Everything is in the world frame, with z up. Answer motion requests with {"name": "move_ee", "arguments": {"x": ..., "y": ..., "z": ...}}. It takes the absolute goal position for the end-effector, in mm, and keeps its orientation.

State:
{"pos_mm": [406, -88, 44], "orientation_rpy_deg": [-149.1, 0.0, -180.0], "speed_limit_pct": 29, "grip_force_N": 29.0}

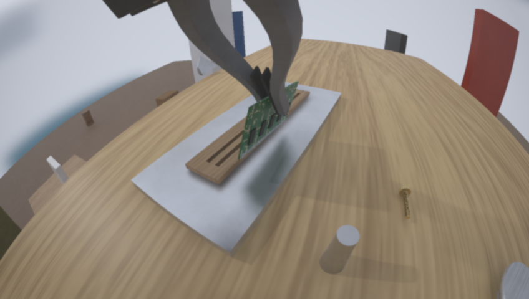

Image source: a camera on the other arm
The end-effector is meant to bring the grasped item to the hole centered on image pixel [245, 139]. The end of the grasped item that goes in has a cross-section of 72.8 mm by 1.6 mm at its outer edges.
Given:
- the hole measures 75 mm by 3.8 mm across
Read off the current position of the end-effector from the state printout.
[406, -88, 44]
